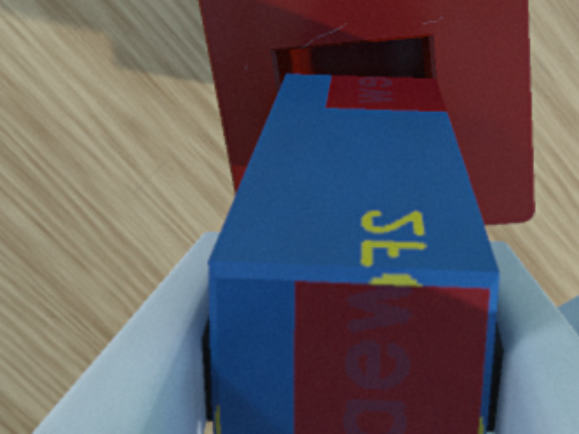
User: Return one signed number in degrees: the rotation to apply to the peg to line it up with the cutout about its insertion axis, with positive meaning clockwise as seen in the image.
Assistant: -7.6

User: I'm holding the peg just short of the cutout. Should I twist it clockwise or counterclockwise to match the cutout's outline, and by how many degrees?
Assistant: Counterclockwise, 7.6 degrees.

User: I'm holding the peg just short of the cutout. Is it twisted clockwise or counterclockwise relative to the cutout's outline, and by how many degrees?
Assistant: Clockwise, 7.6 degrees.

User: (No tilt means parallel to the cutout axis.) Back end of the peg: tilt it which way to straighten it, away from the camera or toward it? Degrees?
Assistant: Away from the camera, 4.2°

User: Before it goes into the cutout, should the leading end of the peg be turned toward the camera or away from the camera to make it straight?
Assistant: toward

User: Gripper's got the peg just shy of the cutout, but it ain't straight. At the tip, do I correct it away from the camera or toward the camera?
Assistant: Toward

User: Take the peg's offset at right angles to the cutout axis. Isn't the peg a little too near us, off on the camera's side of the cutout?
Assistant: No

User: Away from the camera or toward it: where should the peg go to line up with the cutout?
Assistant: Toward it

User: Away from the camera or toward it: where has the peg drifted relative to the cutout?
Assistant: Away from it
